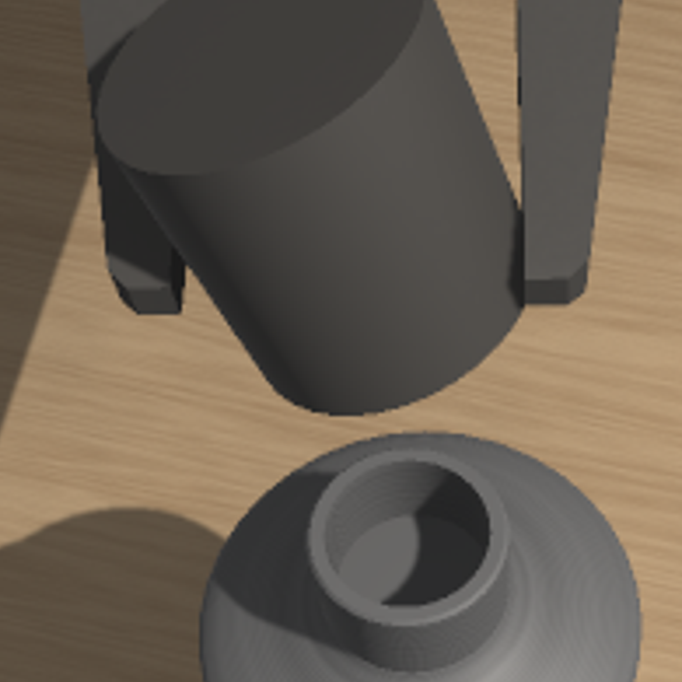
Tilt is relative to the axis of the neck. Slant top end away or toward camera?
toward

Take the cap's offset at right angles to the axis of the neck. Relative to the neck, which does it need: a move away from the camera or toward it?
toward

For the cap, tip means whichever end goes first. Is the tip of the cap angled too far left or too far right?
Too far right

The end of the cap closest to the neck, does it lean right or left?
It leans right.

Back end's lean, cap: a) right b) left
b

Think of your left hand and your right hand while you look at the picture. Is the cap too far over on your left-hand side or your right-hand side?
It's too far over on the right-hand side.

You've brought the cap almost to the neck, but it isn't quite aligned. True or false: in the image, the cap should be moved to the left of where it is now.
True
